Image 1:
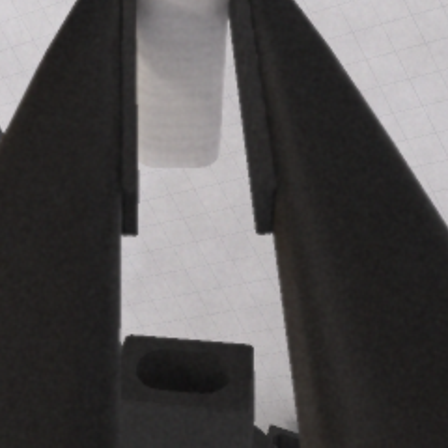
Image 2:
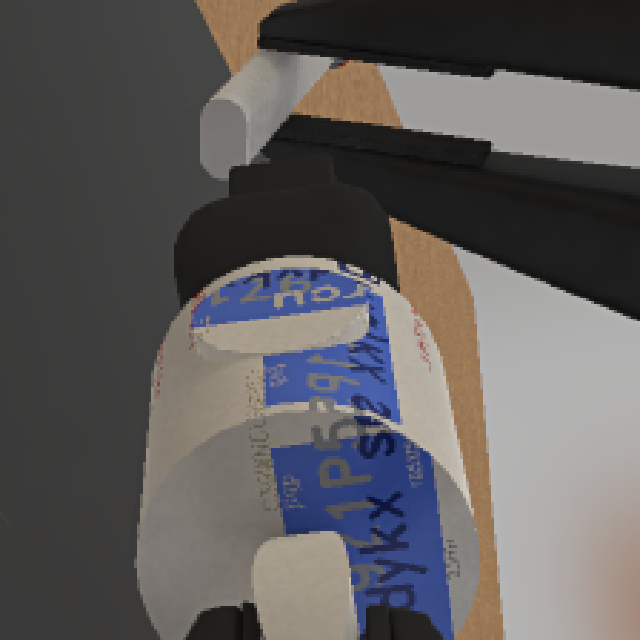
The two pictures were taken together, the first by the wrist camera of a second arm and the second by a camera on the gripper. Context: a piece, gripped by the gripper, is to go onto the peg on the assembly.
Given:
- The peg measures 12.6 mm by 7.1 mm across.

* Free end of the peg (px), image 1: (176, 149)
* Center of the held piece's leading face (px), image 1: (183, 370)
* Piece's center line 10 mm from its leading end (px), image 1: (184, 433)
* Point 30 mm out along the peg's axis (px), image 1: (171, 290)
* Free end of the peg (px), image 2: (223, 139)
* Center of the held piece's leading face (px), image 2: (289, 225)
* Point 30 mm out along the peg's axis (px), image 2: (154, 215)
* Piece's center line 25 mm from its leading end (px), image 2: (294, 315)
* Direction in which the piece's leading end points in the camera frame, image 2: [-0.02, -0.49, 0.87]
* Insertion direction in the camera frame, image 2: [0.26, -0.44, 0.86]
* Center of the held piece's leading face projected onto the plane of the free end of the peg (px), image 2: (335, 160)
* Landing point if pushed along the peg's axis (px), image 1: (189, 247)
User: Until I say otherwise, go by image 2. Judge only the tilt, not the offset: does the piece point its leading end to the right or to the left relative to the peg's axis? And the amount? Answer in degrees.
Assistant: 17° left
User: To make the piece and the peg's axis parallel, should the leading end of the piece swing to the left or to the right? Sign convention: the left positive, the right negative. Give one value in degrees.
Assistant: -17
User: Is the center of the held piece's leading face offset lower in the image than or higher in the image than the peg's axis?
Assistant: Lower
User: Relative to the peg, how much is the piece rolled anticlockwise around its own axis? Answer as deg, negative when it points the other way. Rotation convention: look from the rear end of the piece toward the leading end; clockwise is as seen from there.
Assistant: 10
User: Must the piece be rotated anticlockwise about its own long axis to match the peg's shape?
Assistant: No
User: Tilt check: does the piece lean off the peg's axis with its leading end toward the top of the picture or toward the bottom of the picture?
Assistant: Up
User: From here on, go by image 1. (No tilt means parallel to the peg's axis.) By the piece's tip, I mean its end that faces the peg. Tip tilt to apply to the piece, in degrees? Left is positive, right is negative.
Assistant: -3°
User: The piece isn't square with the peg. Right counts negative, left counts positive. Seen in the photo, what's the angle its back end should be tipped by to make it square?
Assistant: 3°
